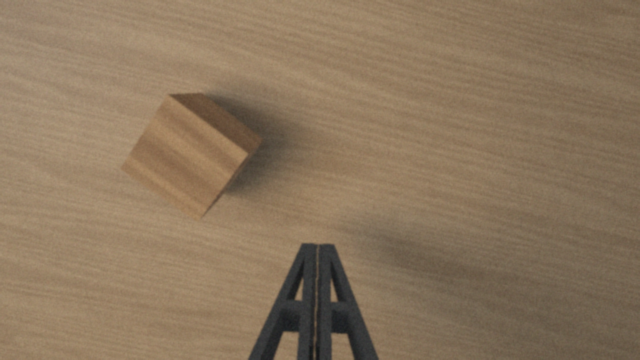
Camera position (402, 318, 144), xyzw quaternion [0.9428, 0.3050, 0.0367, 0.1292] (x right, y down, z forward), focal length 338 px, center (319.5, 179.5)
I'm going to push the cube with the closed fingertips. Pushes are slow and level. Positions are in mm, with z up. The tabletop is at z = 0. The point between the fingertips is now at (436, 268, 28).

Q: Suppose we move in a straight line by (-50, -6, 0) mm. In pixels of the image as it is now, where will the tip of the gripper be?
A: (195, 188)

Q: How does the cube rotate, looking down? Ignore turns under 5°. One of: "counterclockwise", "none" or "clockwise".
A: clockwise

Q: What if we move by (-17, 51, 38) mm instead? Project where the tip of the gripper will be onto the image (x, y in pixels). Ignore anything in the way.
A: (382, 126)

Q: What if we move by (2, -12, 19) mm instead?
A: (301, 307)
